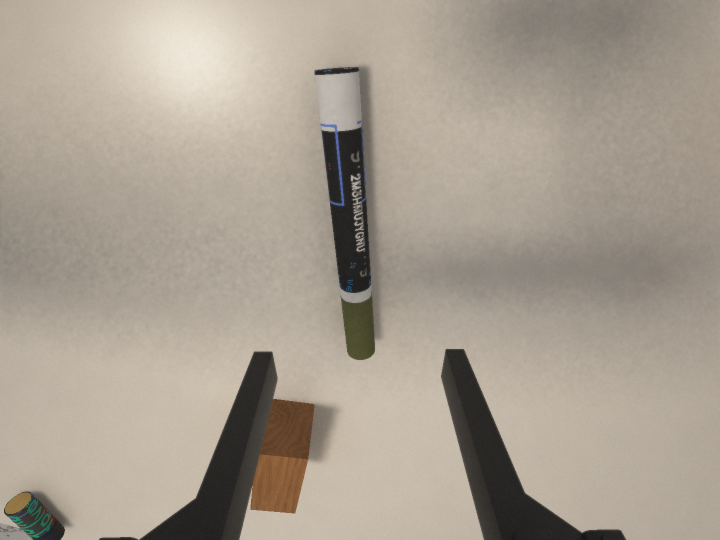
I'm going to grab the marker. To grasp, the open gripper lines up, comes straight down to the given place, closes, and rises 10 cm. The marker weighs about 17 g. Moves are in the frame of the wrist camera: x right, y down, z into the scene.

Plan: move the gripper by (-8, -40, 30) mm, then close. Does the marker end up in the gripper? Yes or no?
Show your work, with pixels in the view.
Open fingertips: (273, 252) and (407, 250)
Their height above the table: 23 mm
Way in: clear.
Between the pads: nothing. They close 7 mm short of it.
Answer: No
